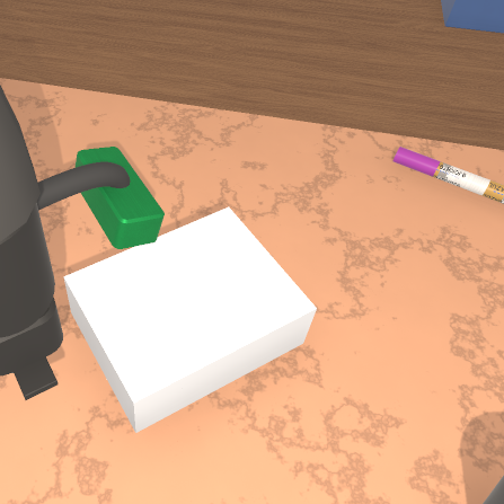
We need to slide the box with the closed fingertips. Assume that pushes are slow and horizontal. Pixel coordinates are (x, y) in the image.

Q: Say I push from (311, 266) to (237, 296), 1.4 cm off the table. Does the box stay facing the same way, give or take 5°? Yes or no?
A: Yes
